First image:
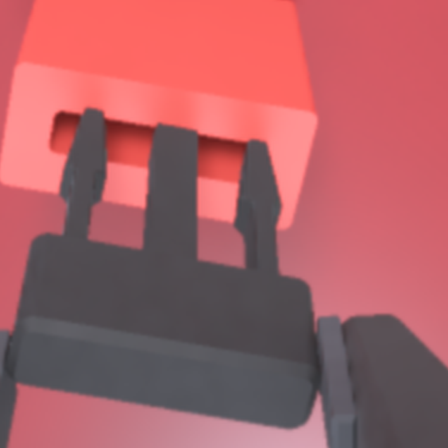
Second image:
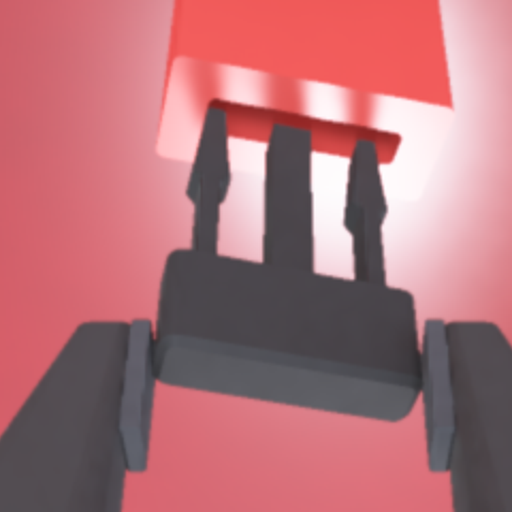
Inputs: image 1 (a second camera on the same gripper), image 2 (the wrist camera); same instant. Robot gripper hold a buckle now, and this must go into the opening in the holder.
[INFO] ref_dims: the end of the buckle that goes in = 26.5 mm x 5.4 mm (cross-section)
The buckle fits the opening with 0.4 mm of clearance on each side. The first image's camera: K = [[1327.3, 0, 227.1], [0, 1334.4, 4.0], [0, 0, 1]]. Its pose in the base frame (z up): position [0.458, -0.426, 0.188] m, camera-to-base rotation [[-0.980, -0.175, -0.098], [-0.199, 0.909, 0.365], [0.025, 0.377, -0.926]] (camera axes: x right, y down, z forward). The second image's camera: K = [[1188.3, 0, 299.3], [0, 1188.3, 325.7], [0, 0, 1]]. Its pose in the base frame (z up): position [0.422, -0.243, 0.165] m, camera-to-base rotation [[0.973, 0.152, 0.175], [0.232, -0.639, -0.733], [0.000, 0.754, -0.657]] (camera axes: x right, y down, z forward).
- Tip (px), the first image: x=173, y=141
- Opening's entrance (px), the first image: x=156, y=148
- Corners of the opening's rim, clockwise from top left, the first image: x=54, y=108, x=266, y=144, x=256, y=187, x=47, y=152
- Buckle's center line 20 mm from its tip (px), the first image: x=169, y=232
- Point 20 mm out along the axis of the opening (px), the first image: x=152, y=232
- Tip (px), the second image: x=287, y=140
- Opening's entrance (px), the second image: x=303, y=132
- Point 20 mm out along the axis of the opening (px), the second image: x=303, y=235
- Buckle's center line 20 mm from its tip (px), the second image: x=288, y=237
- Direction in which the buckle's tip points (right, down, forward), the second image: [-0.01, -0.72, 0.69]
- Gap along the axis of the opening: 0.3 mm
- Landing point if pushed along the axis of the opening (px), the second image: x=287, y=138
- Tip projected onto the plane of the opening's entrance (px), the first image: x=173, y=140
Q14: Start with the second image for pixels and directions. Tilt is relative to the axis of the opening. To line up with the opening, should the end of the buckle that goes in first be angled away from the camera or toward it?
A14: toward
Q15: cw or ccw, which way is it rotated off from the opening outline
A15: cw
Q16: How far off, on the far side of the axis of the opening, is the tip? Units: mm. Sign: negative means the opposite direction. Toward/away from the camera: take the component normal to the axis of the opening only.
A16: 1.0
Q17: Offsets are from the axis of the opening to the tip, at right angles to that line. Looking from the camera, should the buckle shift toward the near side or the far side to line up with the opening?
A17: Near side
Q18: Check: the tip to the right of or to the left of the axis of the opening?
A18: Left
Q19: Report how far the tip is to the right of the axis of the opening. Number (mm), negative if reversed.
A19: -2.1
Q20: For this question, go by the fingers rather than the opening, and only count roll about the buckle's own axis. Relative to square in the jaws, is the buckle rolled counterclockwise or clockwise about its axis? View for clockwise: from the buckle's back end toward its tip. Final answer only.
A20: Clockwise
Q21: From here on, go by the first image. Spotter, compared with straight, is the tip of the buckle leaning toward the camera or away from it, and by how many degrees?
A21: Toward the camera, 3°
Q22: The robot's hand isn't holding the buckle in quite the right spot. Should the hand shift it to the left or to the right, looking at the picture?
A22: It should shift it to the left.
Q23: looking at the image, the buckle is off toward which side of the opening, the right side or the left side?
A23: the right side
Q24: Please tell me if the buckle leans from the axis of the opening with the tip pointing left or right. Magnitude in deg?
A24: 0 deg
